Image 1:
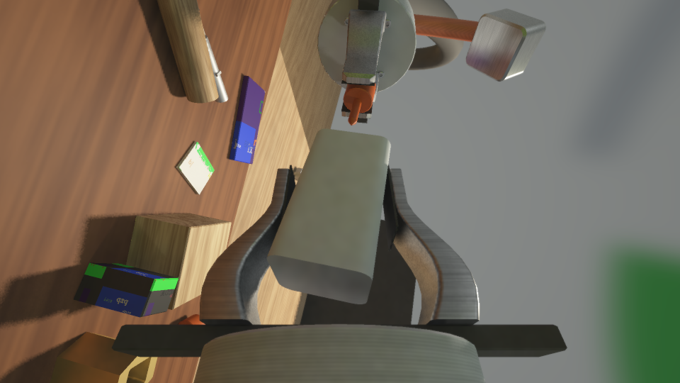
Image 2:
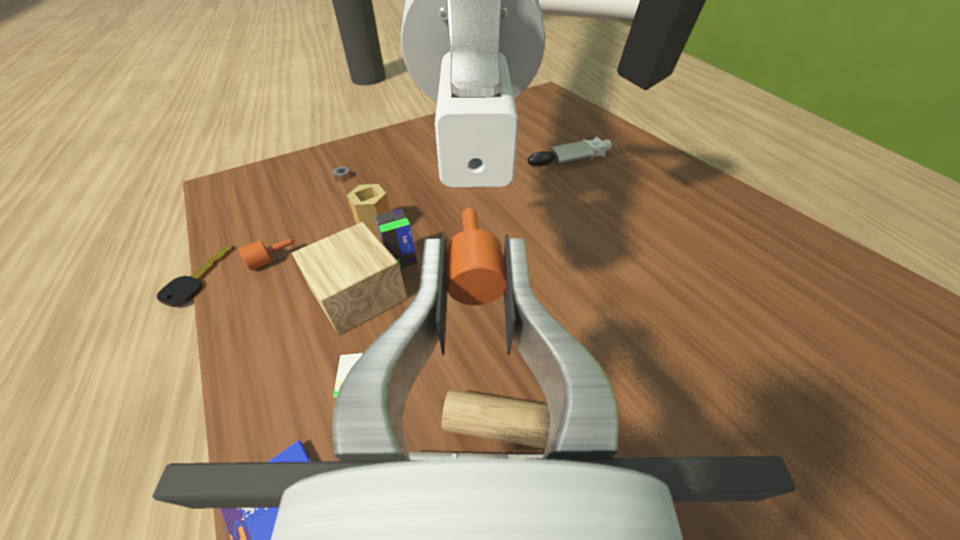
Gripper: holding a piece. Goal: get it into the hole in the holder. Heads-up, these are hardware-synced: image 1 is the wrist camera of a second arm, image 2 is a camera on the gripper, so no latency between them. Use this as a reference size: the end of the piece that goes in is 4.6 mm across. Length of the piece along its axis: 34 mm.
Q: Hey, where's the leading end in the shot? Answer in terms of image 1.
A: (351, 124)

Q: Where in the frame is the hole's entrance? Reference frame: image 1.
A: (340, 155)

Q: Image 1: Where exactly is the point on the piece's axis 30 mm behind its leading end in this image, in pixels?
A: (360, 89)

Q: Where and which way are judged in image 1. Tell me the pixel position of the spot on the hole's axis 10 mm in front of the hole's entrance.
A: (345, 140)

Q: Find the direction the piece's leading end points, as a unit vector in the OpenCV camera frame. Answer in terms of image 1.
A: [-0.21, 0.80, -0.56]

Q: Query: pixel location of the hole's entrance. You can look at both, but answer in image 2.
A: (476, 165)

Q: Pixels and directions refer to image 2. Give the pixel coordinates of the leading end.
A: (468, 208)

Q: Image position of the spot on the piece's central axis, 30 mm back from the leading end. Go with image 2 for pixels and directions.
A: (476, 277)

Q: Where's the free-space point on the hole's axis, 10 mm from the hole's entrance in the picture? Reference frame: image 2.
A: (476, 180)

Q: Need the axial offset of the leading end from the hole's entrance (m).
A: 0.0259 m

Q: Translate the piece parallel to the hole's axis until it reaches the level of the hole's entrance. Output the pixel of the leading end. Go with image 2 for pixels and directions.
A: (468, 165)

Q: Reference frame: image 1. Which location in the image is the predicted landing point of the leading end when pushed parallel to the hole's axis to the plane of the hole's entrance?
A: (341, 160)

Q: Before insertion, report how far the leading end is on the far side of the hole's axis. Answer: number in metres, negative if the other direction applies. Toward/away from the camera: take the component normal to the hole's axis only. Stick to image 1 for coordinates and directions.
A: 0.0027

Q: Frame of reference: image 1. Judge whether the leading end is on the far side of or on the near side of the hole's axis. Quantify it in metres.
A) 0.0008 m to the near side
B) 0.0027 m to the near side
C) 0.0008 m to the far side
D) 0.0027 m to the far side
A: D

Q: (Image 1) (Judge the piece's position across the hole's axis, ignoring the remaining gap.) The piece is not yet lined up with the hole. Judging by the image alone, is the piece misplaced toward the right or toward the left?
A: Toward the right

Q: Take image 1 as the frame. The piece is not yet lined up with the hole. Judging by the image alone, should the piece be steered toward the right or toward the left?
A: Toward the left

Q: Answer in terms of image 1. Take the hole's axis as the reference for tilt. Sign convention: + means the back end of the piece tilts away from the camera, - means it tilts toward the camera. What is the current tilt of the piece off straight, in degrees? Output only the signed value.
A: -3

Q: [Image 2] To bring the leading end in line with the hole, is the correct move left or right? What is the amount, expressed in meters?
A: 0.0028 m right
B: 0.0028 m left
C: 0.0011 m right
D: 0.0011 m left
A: A

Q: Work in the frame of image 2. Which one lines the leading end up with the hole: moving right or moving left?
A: right
